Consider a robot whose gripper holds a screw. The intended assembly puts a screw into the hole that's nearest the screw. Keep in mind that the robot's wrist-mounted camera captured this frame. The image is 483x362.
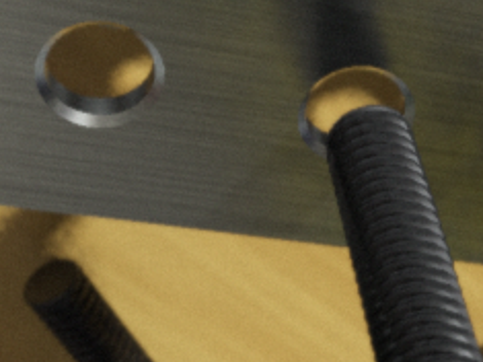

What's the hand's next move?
It's lined up and straight, so slide it straight in.

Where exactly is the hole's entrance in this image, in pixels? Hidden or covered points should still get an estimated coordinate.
(356,116)

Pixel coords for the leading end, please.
(368,139)

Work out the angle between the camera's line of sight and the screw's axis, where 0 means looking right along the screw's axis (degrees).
37.2°

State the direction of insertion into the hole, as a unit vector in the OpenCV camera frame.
[-0.20, -0.66, 0.72]

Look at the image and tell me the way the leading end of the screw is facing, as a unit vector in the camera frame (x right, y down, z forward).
[-0.21, -0.66, 0.72]

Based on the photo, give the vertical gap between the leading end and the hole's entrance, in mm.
4.1 mm

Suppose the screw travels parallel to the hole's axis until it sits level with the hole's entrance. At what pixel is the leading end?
(361,112)

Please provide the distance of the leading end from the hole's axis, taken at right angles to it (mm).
0.5 mm
